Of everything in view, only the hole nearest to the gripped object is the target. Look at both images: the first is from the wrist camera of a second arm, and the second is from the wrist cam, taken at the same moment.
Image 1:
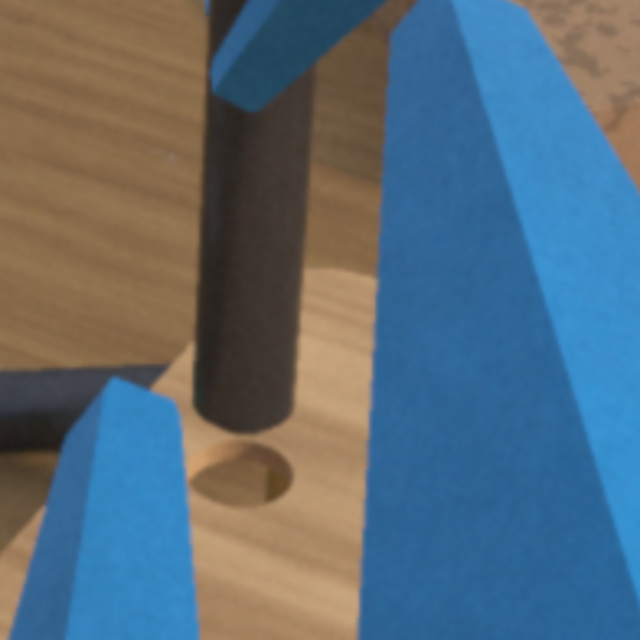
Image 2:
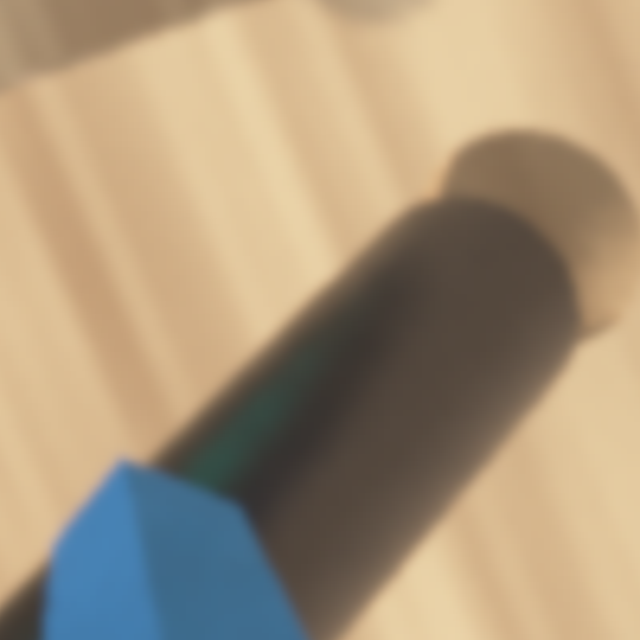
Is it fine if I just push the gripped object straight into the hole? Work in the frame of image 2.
Yes. It's lined up and straight, so slide it straight in.
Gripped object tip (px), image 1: (242, 411)
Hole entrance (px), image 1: (240, 473)
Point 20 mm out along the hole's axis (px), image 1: (249, 311)
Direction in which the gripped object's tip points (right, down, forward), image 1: [-0.04, 0.86, 0.50]
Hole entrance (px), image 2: (530, 240)
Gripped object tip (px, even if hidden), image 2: (477, 296)
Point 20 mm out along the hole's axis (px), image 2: (382, 402)
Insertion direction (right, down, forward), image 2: [0.43, -0.38, 0.82]
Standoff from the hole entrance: 7.8 mm
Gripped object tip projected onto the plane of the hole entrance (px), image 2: (531, 237)
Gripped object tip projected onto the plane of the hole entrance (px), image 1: (239, 472)
